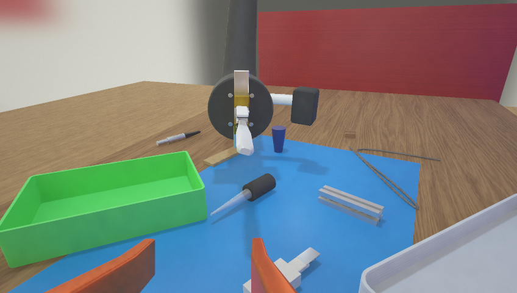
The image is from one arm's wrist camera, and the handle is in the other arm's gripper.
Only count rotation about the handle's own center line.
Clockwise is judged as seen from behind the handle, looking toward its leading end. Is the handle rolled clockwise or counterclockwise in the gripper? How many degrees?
Counterclockwise, 16°
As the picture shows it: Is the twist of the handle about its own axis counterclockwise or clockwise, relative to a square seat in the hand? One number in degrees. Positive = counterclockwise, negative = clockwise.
-16
